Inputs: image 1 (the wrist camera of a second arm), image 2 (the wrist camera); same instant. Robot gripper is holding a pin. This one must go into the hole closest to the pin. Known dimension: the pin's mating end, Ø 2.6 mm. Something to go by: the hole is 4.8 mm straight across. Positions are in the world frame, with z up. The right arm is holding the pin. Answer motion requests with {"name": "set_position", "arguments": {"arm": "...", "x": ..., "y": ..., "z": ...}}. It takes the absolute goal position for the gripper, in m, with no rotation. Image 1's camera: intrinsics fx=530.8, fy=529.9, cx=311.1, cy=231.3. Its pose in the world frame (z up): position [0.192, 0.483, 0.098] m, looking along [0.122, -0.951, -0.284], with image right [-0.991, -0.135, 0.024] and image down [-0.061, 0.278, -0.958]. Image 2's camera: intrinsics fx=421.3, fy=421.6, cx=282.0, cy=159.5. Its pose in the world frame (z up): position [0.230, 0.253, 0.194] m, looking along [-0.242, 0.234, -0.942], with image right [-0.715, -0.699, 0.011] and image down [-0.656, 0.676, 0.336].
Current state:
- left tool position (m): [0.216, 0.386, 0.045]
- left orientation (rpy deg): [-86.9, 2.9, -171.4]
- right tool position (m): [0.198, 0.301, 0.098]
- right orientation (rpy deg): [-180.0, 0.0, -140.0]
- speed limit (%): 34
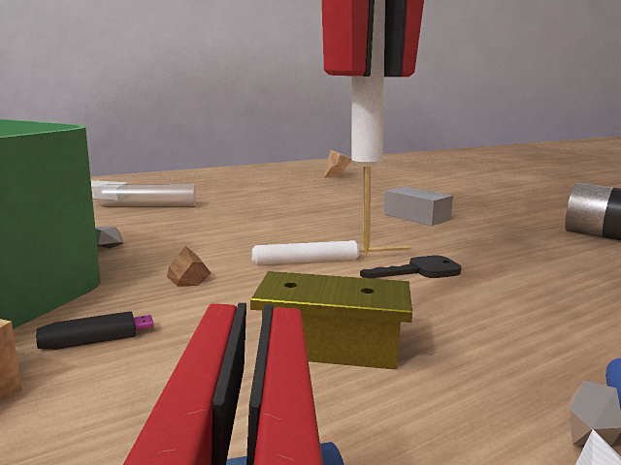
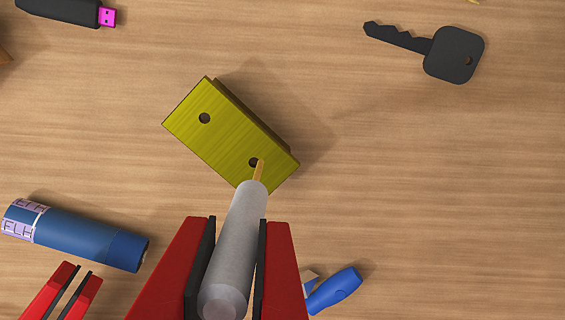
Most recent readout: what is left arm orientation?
[-86.9, 2.9, -171.4]

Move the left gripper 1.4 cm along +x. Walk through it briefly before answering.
Now at [0.216, 0.386, 0.045]
Move by [0.014, 0.000, 0.000]
x: 0.216 + 0.014 = 0.230
y: 0.386 + 0.000 = 0.386
z: 0.045 + 0.000 = 0.045
Answer: {"name": "set_position", "arguments": {"arm": "left", "x": 0.230, "y": 0.386, "z": 0.045}}
